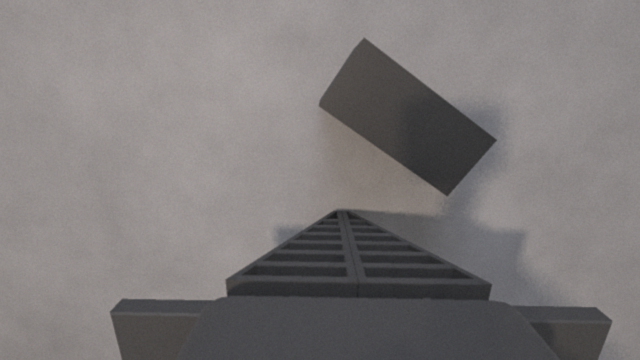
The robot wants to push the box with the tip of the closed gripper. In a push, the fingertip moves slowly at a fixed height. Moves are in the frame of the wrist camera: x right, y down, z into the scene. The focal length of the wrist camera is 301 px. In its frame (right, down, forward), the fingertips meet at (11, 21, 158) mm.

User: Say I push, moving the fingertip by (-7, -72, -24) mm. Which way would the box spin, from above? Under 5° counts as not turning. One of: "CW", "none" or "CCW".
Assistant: CW

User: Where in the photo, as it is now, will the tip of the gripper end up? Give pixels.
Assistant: (328, 65)

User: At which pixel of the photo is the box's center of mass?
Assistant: (396, 117)

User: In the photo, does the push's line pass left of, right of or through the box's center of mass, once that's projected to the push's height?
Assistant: Left of it

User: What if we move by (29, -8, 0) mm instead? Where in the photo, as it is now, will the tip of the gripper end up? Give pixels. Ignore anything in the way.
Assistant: (396, 204)

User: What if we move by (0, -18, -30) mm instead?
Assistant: (346, 188)

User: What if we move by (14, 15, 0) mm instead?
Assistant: (366, 249)

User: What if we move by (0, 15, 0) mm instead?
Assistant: (341, 247)
